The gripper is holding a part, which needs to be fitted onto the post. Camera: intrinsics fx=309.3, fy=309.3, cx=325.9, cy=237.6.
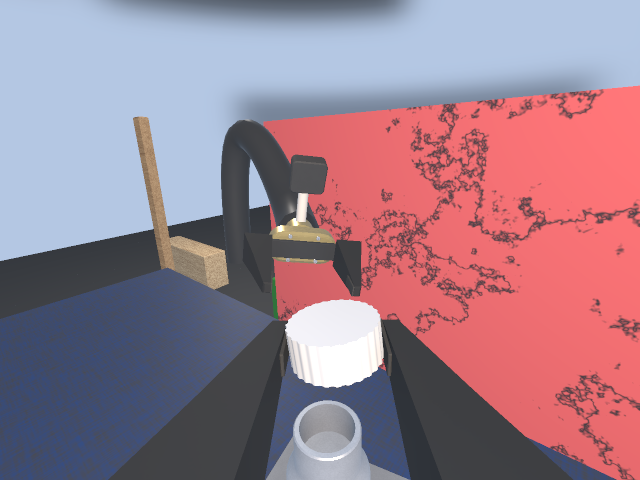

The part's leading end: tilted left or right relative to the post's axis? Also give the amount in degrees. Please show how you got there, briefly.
Leading end at [337, 355]
10 mm back along its center line: [334, 334]
If it were straight, that would be at [337, 335]
The difference has a component of 2.6 px left
At about 2.35 px/mm, that's 2.6 / 2.35 = 1.1 mm
Its rear end leans asin(1.1 / 10) = 6° that way, so its leading end points right
So: Right, 6°
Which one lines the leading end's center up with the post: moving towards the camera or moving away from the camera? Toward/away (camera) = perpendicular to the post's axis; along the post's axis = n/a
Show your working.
Leading end at [337, 355], post at [327, 426]
Gap along the axis ≈ 45.4 mm
Pushed straight on, it lands at [338, 436]
Its miss has a component of 9.9 px towards the camera
Scale that way ≈ 1.83 px/mm
Offset = 9.9 / 1.83 = 5.4 mm
So: Away
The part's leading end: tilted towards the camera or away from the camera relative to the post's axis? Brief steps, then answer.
If it were straight, the part would be seen about 52° from end-on
It's seen about 57° from end-on
Its rear end leans 57 - 52 = 5° away from the camera, so its leading end points towards the camera
So: Towards
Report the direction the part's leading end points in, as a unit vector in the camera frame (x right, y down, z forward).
[0.13, 0.97, 0.22]
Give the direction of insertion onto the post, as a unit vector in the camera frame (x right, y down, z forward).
[0.02, 0.96, 0.29]
